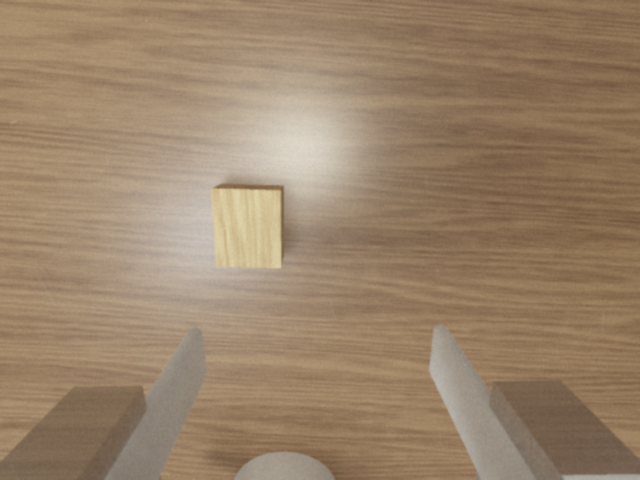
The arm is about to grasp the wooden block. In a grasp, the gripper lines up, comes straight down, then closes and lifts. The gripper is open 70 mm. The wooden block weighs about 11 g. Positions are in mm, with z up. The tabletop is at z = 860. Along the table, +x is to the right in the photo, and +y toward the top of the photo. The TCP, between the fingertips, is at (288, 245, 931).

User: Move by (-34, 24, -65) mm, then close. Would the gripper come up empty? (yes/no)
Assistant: no

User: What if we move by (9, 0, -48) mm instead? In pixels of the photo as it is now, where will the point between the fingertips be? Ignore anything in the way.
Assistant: (337, 283)
